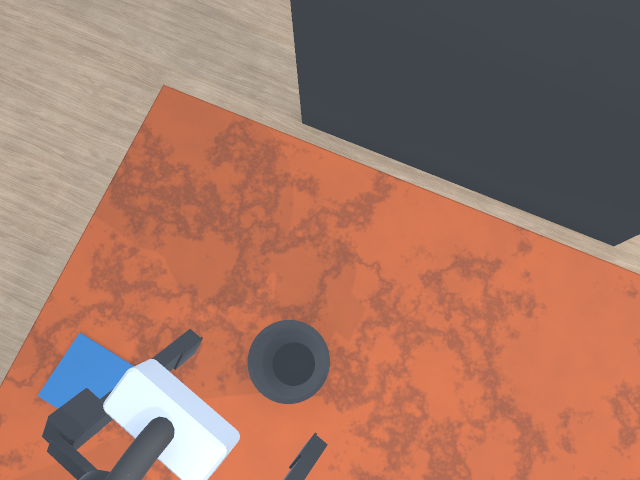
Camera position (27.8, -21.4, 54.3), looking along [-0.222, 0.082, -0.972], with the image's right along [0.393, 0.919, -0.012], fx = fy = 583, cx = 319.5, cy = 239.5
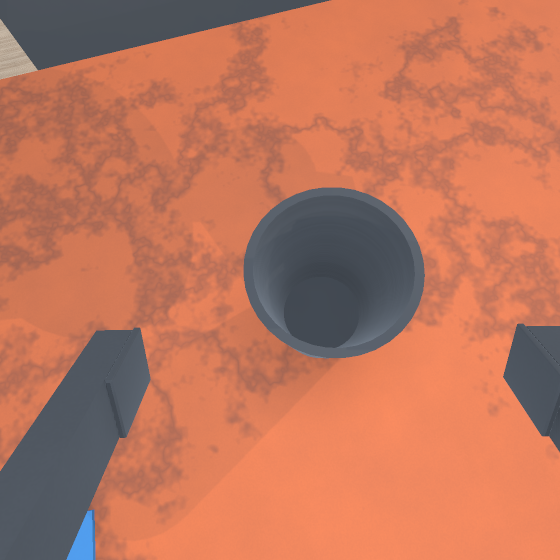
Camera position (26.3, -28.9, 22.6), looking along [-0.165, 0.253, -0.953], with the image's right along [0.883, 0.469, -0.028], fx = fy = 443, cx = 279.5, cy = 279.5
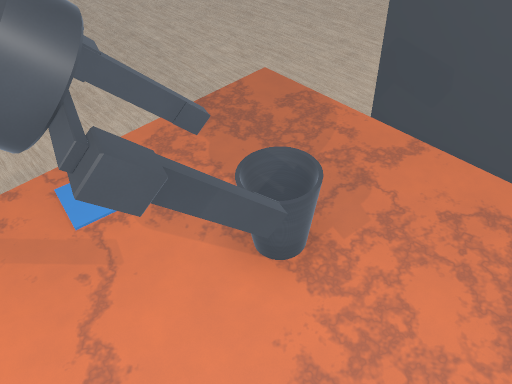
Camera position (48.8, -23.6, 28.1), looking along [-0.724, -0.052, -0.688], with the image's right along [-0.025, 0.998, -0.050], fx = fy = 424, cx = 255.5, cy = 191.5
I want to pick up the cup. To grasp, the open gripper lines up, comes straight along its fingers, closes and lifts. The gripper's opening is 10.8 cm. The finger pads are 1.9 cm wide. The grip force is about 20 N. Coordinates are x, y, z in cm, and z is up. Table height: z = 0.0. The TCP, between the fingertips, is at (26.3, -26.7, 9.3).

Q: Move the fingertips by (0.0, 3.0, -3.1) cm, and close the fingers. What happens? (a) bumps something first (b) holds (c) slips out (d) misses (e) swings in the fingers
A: b
